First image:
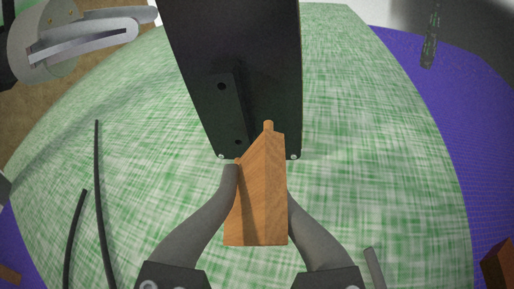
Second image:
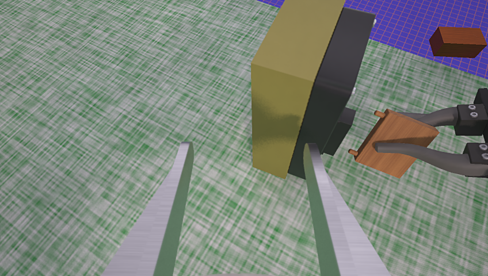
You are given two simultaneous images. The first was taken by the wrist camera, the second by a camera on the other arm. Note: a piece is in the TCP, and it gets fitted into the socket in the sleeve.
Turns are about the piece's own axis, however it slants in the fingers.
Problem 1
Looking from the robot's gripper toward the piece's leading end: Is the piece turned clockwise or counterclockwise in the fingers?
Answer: Clockwise
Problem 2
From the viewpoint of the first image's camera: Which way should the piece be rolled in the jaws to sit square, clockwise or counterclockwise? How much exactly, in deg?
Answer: 22° counterclockwise
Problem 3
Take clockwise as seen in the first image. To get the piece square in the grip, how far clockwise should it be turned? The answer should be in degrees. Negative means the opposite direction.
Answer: -22
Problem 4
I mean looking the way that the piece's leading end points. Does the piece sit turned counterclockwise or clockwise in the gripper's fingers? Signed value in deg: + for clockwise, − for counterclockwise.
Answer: 22
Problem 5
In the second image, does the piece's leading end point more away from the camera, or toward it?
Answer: Toward
